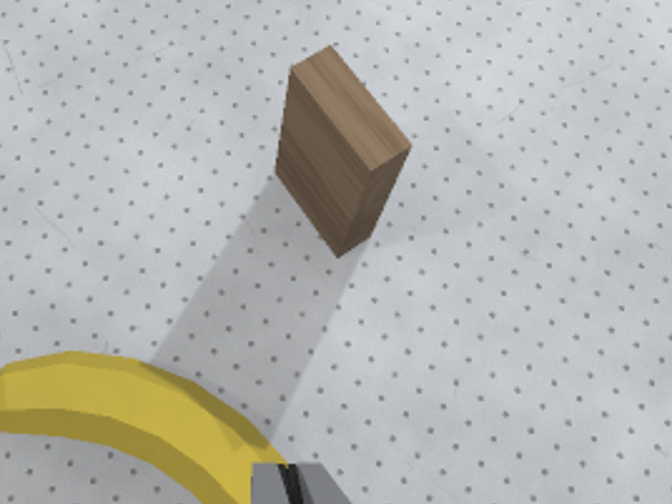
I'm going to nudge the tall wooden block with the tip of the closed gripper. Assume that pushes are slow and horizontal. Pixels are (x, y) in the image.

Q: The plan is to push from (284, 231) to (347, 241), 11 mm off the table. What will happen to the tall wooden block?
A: It slides, and turns counterclockwise by about 25° (seen from above).
